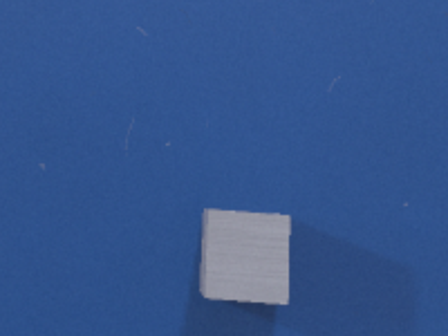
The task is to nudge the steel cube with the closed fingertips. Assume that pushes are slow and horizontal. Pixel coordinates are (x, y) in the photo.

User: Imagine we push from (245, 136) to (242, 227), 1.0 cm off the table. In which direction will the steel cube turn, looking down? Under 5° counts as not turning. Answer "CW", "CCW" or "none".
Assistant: none
